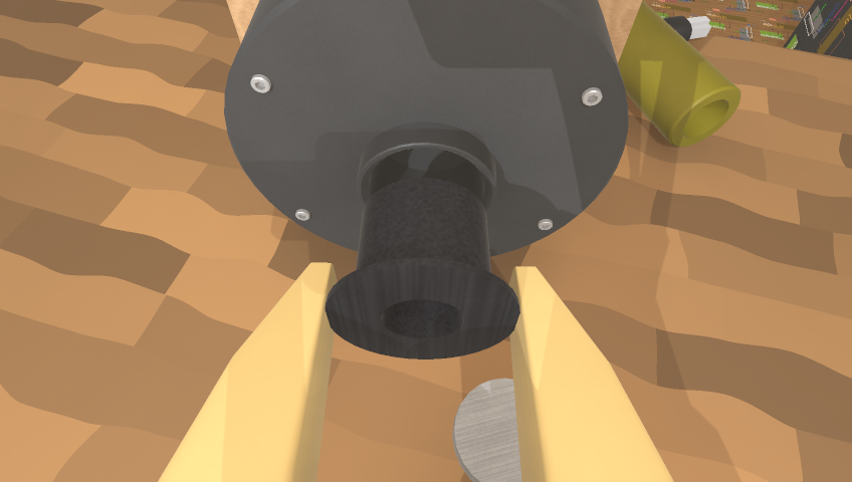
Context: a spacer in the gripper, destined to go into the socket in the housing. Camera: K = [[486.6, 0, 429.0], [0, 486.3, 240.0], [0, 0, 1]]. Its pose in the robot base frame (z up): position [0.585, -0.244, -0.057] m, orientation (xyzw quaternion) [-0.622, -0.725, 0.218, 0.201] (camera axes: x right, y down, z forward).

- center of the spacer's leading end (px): (424, 221)
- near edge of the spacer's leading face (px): (426, 177)
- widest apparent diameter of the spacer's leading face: 124 px
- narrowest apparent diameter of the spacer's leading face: 78 px
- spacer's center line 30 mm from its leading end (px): (422, 319)
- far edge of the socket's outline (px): (424, 228)
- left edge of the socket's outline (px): (367, 191)
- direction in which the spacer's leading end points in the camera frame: [0.01, -0.80, 0.60]
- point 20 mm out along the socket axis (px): (423, 252)
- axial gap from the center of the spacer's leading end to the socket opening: 12 mm
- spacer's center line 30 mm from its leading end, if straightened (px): (419, 321)
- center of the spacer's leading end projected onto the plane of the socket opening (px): (426, 189)
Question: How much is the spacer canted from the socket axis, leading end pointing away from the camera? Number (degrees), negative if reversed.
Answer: +2
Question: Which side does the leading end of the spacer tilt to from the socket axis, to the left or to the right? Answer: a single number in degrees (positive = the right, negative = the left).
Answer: -1
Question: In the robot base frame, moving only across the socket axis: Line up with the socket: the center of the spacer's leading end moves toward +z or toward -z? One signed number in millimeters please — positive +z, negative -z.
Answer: -3
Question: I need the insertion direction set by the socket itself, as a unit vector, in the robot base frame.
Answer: [-0.99, -0.11, 0.00]
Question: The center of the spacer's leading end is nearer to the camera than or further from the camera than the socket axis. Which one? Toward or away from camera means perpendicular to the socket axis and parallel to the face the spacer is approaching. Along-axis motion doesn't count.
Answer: nearer
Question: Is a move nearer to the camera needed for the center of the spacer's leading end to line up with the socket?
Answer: no
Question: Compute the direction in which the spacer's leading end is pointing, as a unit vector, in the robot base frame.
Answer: [-0.99, -0.14, -0.04]
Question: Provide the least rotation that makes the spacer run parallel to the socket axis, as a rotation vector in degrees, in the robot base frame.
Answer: [0, 2, -2]
